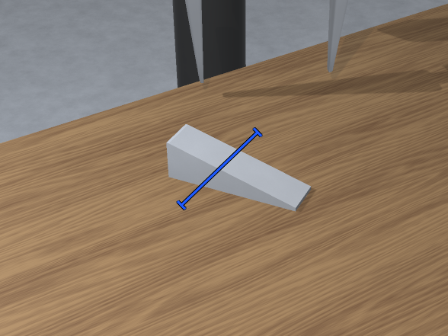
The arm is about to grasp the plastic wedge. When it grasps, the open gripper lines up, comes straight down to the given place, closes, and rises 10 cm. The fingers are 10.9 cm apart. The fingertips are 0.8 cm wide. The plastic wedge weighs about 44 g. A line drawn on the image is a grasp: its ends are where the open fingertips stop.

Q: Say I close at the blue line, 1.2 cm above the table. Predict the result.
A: It's held firmly, and lifts cleanly.
